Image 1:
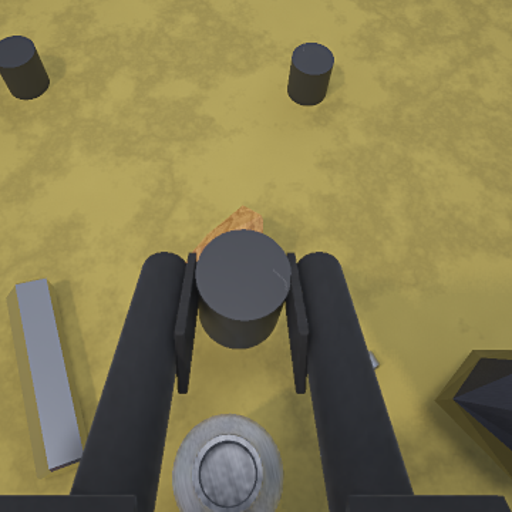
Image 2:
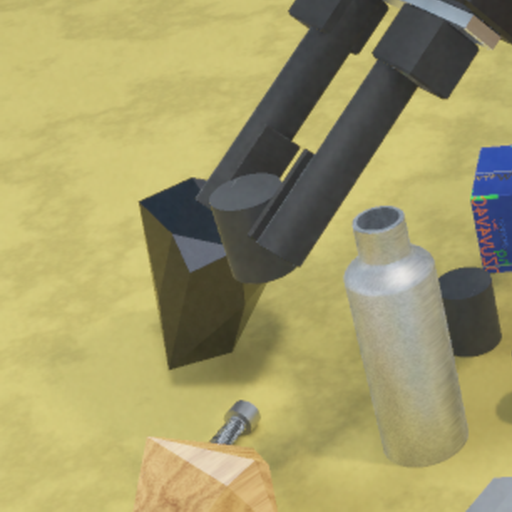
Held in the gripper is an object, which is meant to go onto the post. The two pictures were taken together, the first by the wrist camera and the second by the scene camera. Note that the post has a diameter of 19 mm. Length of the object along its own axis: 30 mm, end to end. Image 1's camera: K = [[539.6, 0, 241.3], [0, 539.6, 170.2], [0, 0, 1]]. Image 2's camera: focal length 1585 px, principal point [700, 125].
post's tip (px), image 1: [228, 473]
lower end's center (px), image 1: [238, 308]
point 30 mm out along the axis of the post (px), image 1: [227, 471]
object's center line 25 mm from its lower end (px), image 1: [242, 279]
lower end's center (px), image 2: [267, 264]
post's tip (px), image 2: [378, 218]
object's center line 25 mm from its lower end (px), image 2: [249, 203]
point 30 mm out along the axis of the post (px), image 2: [362, 146]
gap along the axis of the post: 0.2 cm
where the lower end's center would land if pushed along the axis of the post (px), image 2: [268, 268]
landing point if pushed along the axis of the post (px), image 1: [238, 309]
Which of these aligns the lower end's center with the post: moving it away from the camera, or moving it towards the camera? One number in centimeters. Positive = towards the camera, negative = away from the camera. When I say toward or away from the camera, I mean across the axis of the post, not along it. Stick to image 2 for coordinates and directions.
-1.6
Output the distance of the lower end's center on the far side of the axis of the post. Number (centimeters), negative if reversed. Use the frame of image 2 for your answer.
-1.6
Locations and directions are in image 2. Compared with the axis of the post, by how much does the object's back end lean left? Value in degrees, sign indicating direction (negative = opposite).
+2
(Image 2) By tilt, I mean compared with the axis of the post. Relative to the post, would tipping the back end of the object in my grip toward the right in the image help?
Yes
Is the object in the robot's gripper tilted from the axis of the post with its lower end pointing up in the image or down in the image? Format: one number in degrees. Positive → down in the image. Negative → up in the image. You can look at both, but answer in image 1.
+1
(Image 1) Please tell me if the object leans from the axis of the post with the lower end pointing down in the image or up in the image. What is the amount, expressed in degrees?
down, 1°
